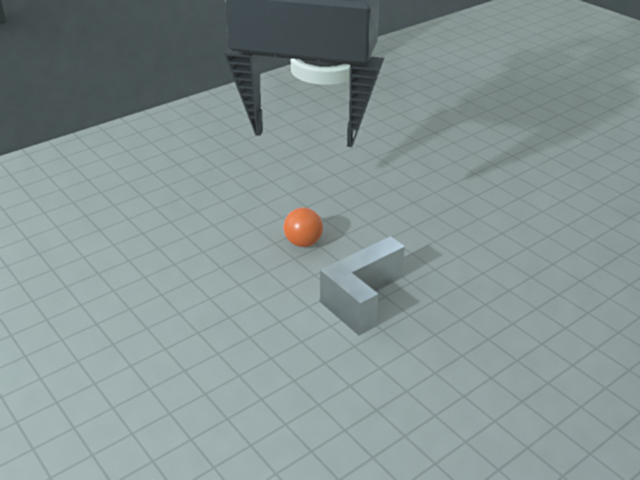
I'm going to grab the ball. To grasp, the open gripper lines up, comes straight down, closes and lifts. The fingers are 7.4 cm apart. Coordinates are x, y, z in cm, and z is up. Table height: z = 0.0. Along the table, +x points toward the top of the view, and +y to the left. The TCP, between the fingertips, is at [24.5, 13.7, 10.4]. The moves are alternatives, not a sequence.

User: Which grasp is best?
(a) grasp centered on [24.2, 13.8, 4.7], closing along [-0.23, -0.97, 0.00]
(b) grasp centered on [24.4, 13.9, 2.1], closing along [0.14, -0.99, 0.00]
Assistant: (b)
